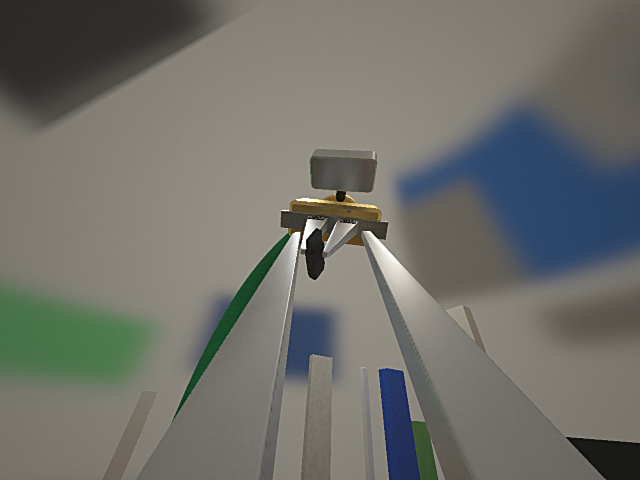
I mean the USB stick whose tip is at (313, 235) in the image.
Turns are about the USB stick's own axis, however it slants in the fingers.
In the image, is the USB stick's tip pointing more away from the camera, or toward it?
Toward
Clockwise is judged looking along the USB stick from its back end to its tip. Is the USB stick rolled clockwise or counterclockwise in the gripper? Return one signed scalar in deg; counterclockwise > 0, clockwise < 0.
23.0
